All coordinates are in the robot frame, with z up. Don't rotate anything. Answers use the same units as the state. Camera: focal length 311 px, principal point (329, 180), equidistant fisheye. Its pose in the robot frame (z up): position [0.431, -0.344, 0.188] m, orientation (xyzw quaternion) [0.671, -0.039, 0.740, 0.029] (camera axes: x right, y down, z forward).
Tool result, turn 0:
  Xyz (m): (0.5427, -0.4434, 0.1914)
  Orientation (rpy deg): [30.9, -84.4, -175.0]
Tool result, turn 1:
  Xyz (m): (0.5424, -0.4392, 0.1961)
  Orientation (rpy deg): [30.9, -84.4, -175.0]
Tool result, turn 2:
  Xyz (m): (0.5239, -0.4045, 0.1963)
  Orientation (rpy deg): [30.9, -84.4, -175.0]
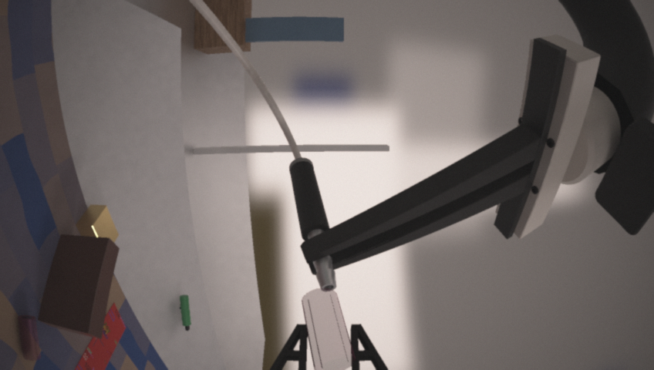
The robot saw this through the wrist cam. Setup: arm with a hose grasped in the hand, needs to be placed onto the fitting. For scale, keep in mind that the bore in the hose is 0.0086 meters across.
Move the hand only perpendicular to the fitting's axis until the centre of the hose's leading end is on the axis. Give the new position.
(0.5281, -0.4093, 0.2016)

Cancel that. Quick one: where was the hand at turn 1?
(0.5424, -0.4392, 0.1961)

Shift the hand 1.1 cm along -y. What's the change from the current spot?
(0.0000, -0.0110, 0.0000)
